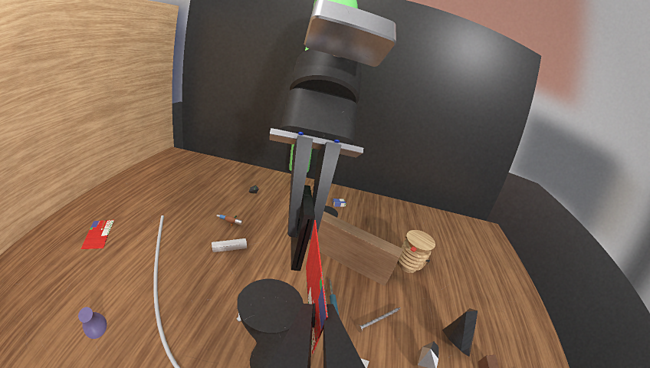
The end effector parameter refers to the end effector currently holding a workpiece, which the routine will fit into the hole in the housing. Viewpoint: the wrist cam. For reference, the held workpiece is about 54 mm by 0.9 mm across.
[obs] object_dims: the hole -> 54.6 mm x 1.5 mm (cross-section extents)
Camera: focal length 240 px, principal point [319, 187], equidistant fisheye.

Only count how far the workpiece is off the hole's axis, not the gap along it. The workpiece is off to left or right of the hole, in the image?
Right
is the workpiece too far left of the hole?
no
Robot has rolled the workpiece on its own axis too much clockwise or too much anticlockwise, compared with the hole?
anticlockwise
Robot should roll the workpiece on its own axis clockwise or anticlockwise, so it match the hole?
clockwise
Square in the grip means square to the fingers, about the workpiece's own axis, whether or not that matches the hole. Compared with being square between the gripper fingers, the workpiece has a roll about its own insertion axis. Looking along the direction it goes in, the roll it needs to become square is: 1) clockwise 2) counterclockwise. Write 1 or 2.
2
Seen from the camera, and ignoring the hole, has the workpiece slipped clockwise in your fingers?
Yes
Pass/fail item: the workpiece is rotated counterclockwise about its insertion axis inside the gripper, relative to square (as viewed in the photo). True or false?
False
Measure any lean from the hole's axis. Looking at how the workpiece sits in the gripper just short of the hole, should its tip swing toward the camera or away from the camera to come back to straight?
Its tip should swing 4° away from the camera.
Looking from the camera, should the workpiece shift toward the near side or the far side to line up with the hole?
Far side
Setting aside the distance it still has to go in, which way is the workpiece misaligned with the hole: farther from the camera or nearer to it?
Nearer
